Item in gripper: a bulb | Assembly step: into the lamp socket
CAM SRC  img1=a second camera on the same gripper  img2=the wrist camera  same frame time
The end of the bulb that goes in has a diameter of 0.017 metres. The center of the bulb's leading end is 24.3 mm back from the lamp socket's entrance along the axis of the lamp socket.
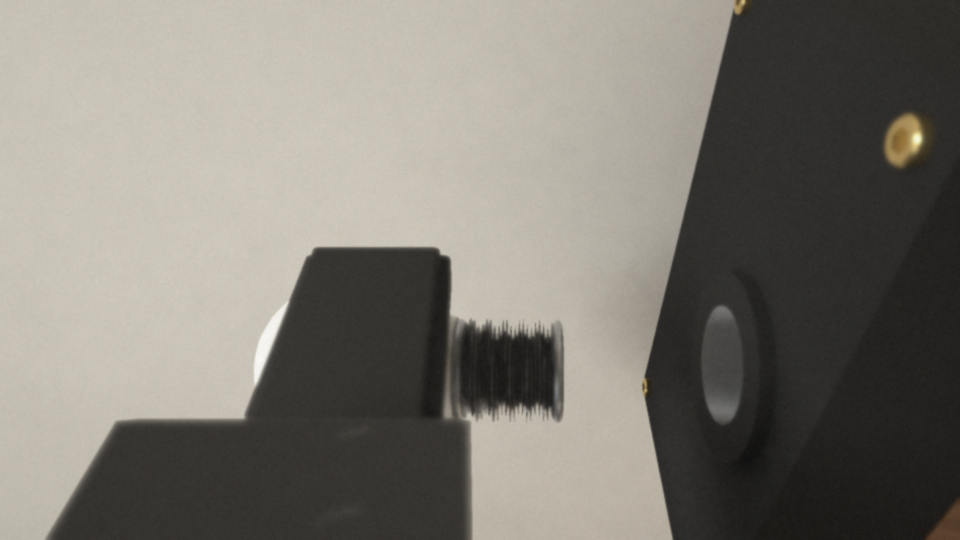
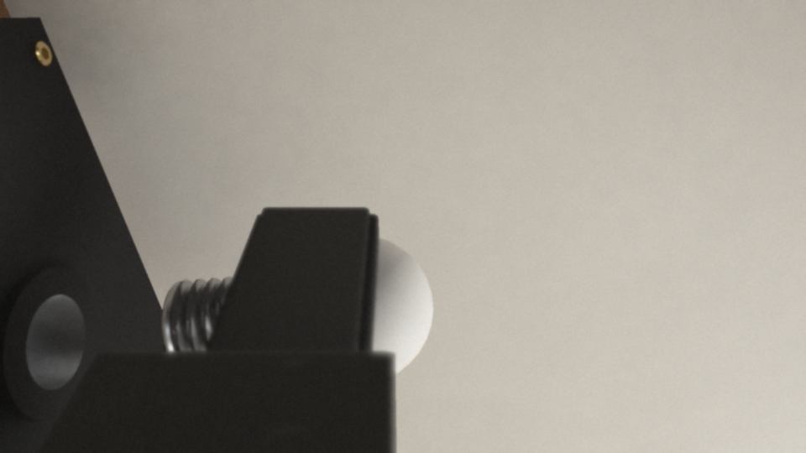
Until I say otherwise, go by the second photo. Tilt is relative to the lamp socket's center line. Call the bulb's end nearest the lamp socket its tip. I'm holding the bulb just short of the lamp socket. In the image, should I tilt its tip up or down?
Up
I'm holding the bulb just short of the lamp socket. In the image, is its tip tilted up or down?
Down
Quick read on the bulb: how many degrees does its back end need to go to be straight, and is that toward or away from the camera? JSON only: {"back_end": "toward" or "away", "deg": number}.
{"back_end": "away", "deg": 2}
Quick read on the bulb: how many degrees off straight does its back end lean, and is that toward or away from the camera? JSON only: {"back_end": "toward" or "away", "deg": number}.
{"back_end": "toward", "deg": 2}
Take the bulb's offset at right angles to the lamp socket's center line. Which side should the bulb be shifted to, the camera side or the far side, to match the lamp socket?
The far side, 2.4 mm.
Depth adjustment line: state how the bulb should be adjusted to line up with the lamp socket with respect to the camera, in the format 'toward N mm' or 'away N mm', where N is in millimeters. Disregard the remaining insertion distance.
away 2.4 mm
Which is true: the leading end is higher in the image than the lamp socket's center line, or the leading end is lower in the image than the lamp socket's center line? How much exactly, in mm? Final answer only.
higher, 2.4 mm
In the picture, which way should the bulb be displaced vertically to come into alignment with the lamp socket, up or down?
Down
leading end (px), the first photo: [561, 371]
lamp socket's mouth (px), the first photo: [720, 364]
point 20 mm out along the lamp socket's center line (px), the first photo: [590, 358]
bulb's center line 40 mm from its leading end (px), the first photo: [319, 366]
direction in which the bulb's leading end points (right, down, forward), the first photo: [1.00, 0.01, -0.08]
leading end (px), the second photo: [179, 322]
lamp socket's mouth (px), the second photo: [58, 341]
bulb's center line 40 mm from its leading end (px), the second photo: [383, 305]
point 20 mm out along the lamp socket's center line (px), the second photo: [162, 336]
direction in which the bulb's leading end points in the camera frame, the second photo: [-1.00, 0.08, -0.03]
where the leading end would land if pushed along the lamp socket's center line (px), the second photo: [51, 329]
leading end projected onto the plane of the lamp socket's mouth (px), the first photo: [714, 378]
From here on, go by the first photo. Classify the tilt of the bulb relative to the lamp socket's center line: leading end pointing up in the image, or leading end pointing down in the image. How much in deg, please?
up, 2°
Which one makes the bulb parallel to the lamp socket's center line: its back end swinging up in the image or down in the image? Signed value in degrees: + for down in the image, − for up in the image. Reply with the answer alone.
-2
